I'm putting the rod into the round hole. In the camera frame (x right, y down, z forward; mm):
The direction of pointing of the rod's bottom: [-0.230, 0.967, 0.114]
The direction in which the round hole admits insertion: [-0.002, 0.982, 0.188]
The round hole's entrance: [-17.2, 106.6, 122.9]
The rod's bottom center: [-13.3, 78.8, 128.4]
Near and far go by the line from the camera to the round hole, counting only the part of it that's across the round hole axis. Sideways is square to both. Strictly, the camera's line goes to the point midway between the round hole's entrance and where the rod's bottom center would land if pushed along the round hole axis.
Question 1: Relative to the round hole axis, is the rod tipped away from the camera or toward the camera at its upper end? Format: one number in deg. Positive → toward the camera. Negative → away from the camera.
-2

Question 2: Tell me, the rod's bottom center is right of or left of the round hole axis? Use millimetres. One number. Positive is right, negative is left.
5

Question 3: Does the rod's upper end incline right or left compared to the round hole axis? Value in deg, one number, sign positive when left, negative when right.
-14

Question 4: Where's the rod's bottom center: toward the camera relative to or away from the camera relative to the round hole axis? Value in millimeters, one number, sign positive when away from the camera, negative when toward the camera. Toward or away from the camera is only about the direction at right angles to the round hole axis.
10
